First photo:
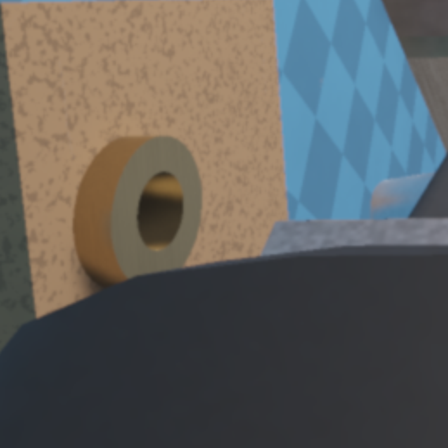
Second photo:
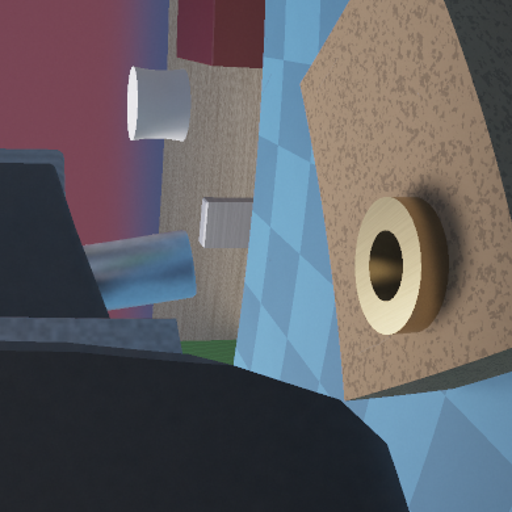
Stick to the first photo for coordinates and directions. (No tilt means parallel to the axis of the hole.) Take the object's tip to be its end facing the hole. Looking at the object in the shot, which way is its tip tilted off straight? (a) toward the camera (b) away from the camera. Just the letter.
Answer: b

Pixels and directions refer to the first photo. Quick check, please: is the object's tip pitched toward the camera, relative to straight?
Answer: No

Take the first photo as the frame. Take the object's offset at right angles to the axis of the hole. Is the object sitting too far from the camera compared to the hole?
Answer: Yes

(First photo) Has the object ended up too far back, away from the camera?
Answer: Yes

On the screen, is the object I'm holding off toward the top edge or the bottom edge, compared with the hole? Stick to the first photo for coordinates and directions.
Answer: bottom

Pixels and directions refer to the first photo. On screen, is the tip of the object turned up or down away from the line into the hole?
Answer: down

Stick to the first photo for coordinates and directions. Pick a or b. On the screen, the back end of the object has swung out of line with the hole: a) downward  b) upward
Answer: b

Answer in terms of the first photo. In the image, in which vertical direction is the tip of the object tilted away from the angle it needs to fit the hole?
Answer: Down
